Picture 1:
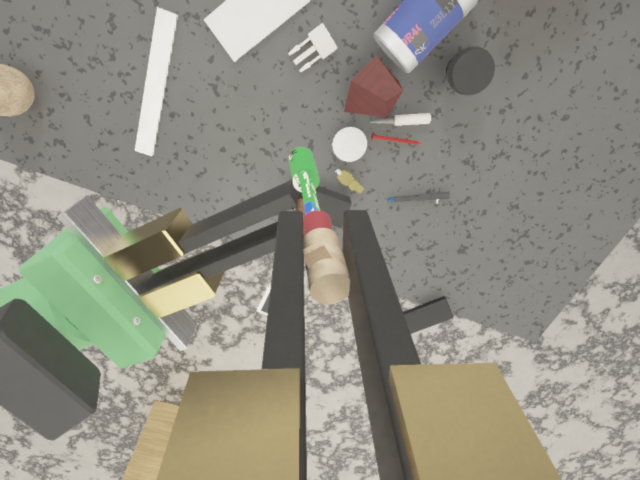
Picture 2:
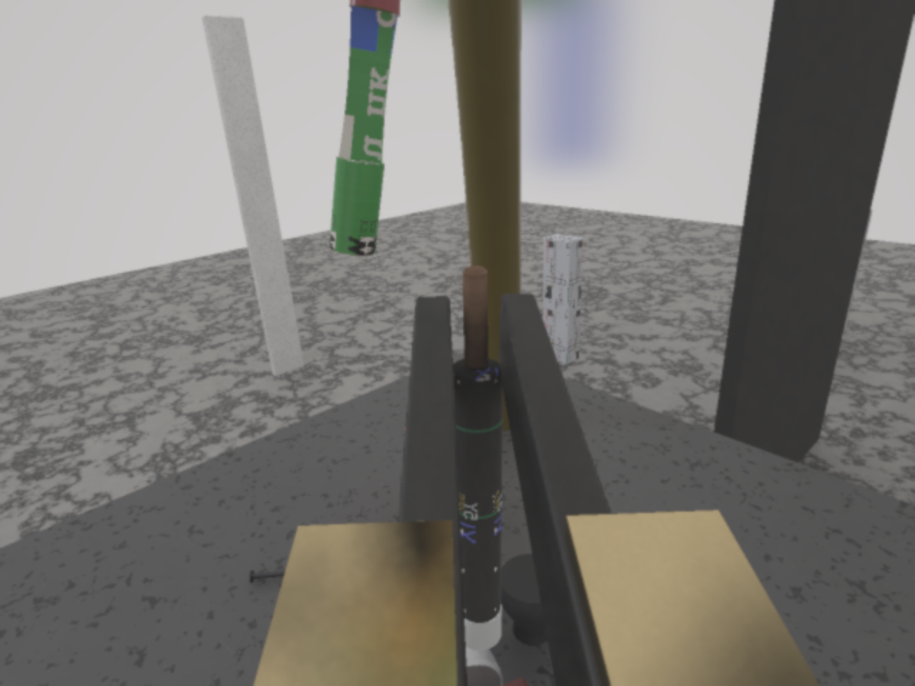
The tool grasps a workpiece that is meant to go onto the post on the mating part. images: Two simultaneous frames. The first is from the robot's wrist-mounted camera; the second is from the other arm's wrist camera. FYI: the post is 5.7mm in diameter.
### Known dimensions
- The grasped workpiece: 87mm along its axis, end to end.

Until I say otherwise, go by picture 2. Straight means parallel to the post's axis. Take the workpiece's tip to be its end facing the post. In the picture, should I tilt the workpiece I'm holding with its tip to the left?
No

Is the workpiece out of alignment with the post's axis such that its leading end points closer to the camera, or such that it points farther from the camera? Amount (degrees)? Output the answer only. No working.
0°

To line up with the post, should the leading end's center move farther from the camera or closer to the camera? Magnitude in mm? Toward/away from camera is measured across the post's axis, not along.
closer, 17.4 mm

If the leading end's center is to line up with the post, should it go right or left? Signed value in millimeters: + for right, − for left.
28.5

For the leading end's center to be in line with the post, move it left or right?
right
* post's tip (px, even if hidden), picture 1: x=300, y=222
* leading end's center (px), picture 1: x=301, y=158
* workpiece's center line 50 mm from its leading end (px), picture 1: x=315, y=219
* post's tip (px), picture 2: x=474, y=268
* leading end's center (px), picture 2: x=352, y=250
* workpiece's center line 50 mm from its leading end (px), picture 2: x=373, y=24
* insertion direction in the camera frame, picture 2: [0.02, 0.92, 0.39]
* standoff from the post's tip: 1.1 mm
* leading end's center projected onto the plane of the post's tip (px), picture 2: x=352, y=255
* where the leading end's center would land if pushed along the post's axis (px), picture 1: x=301, y=157

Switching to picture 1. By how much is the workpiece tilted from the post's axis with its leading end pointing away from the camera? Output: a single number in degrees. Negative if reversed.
-9

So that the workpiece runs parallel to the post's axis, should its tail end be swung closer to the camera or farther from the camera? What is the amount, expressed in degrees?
closer, 9°
